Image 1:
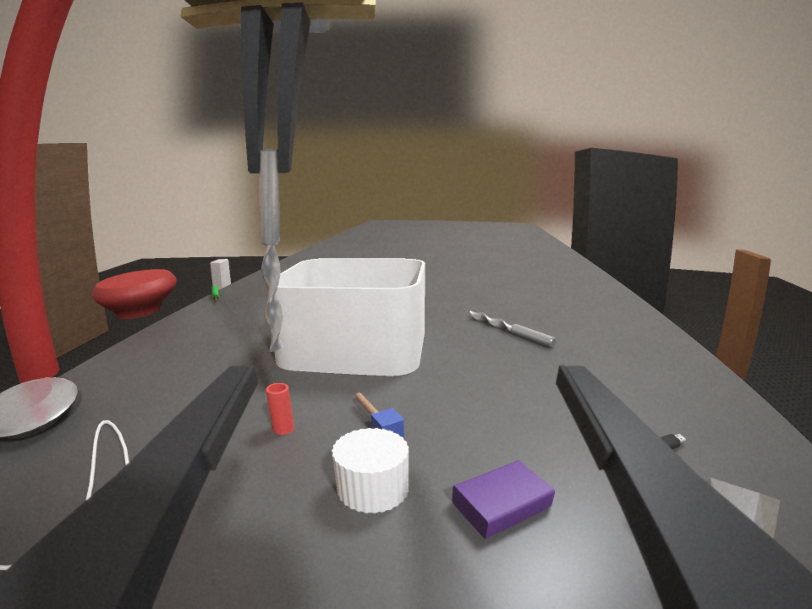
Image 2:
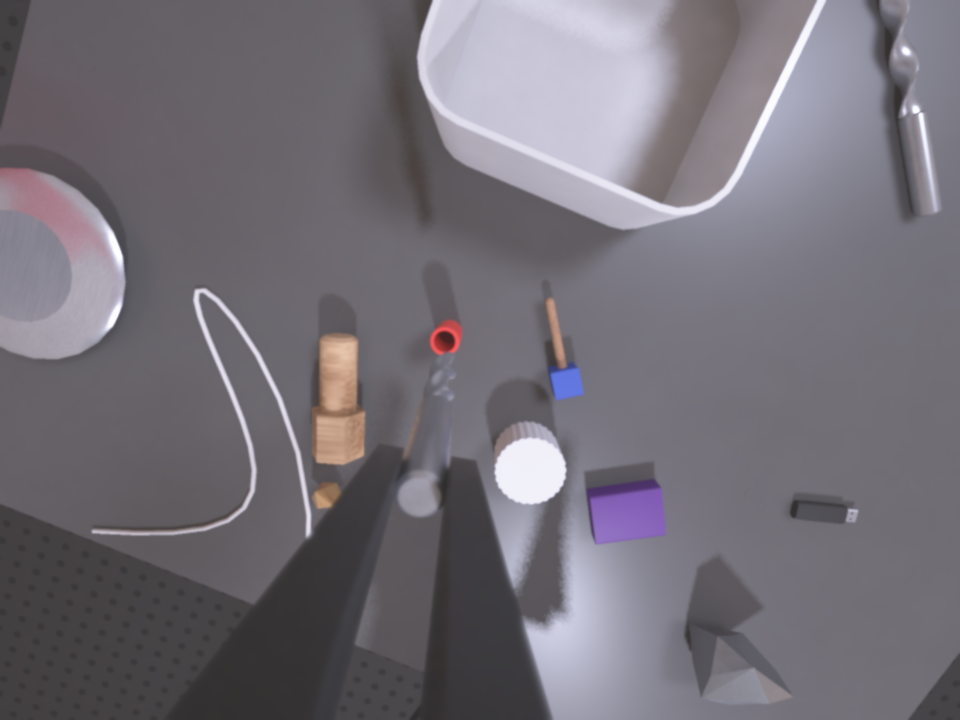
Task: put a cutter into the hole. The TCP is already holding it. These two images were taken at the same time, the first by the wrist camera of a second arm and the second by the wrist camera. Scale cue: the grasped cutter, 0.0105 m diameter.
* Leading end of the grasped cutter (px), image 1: (275, 348)
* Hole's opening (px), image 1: (277, 387)
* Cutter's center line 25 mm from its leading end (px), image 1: (272, 307)
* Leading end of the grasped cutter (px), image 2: (445, 361)
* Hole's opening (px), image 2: (444, 341)
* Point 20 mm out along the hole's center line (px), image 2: (440, 348)
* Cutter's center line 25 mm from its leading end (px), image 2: (442, 377)
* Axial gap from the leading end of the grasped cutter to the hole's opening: 27 mm
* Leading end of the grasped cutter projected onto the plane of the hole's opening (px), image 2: (450, 349)
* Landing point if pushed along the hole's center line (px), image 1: (281, 390)
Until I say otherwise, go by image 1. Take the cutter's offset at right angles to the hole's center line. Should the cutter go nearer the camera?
No
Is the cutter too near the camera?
Yes
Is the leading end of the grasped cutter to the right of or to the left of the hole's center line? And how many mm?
2 mm right
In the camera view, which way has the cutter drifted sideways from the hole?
To the right
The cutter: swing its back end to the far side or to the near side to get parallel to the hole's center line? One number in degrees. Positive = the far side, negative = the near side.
+2.7
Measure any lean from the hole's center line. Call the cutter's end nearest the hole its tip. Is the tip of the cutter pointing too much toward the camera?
No
